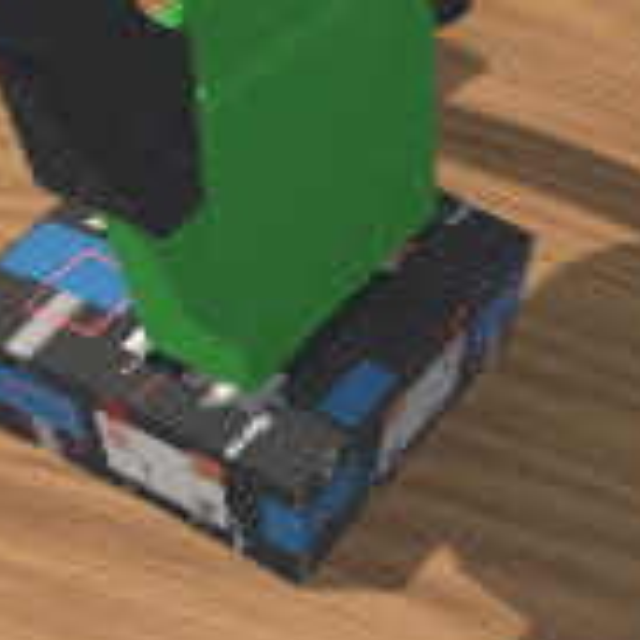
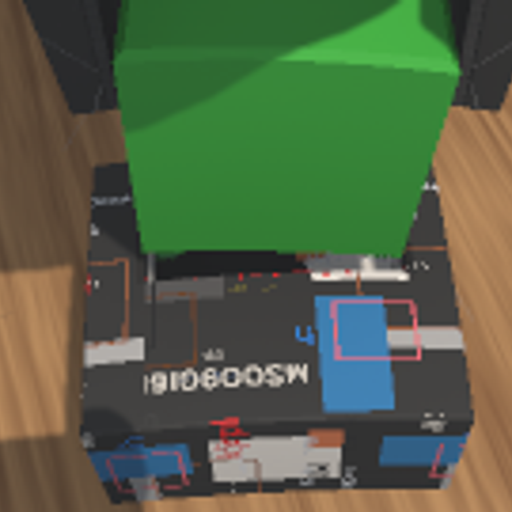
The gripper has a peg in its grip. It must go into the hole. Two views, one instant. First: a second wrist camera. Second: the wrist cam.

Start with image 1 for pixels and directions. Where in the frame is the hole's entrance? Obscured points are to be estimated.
[289, 284]
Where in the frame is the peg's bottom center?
[298, 279]
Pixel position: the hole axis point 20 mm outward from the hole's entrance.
[288, 179]
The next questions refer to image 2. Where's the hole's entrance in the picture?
[272, 229]
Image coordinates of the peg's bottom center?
[272, 216]
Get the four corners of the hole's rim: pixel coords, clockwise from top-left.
[144, 202], [396, 191], [407, 267], [142, 278]
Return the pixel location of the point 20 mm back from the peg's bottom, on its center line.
[278, 139]
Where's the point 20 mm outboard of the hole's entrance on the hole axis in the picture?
[270, 146]
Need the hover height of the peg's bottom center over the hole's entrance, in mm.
1.9
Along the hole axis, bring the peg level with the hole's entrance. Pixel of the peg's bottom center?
[272, 224]
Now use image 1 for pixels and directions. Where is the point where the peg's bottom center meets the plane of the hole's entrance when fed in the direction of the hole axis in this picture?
[298, 288]
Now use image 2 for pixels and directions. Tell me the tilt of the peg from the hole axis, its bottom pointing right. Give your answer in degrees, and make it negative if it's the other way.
-3
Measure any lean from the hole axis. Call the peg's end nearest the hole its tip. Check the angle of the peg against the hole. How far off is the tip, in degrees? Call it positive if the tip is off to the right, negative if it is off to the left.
-3°
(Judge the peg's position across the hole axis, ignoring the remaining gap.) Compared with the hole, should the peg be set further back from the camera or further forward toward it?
Further forward
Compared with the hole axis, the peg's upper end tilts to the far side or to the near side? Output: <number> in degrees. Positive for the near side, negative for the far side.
5
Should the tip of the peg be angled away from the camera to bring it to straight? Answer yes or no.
no
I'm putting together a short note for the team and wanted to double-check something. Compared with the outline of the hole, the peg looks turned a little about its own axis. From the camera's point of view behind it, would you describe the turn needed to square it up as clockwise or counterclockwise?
Counterclockwise
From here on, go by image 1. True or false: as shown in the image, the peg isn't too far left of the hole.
True
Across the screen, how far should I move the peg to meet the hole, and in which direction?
1.1 mm to the left
